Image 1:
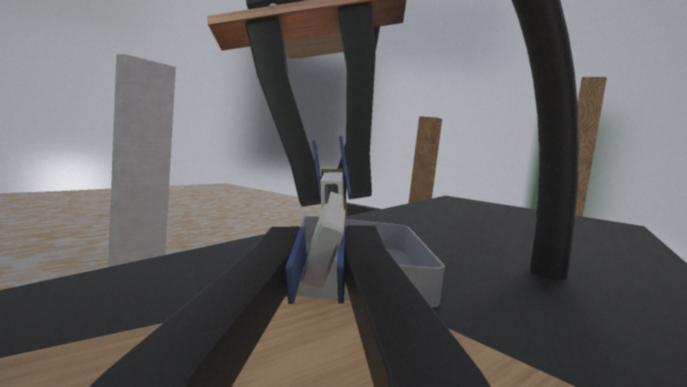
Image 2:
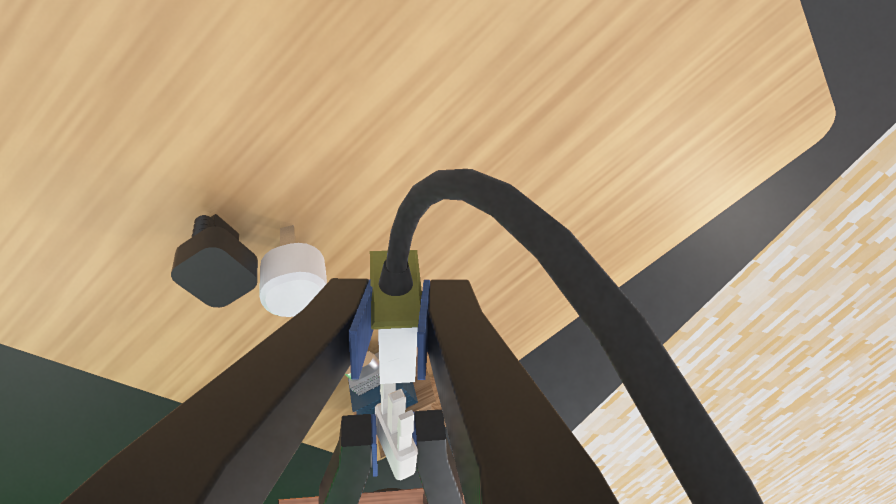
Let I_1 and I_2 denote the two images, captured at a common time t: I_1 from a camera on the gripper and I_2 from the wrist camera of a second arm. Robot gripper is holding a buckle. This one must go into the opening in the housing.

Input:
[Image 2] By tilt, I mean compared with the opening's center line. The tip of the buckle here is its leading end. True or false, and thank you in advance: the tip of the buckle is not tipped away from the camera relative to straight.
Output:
True
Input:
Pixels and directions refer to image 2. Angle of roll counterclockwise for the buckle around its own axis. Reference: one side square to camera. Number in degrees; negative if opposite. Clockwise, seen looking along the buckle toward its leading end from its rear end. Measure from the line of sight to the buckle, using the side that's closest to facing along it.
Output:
-25
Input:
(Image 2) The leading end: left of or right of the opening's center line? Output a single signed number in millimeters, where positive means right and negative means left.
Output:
+0.5
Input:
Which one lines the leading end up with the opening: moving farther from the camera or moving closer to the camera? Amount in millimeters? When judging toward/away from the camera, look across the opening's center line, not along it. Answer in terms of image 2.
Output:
Farther, 1.7 mm
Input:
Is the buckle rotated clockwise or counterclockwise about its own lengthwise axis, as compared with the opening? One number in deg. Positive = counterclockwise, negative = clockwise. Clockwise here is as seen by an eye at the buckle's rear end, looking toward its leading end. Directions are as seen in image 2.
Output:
-21
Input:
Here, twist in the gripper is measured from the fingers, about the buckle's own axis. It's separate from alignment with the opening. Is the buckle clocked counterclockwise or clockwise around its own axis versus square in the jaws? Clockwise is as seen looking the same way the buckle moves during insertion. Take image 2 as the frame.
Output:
Clockwise
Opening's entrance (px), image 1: (331, 204)
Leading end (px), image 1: (329, 211)
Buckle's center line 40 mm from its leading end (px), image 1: (321, 257)
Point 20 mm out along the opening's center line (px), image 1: (328, 216)
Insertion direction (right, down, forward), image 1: [0.04, -0.18, 0.98]
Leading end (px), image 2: (396, 395)
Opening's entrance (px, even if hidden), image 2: (395, 349)
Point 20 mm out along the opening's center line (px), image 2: (395, 392)
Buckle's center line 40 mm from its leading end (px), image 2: (394, 450)
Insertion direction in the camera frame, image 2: [0.06, -0.73, -0.68]
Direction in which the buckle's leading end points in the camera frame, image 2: [0.08, -0.66, -0.74]
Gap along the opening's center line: 18.9 mm
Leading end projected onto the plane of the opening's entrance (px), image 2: (397, 355)
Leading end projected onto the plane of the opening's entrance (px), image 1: (332, 200)
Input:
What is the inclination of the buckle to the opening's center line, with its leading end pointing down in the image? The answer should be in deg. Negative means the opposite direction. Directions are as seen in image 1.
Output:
-5
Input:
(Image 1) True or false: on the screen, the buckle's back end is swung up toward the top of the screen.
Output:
False
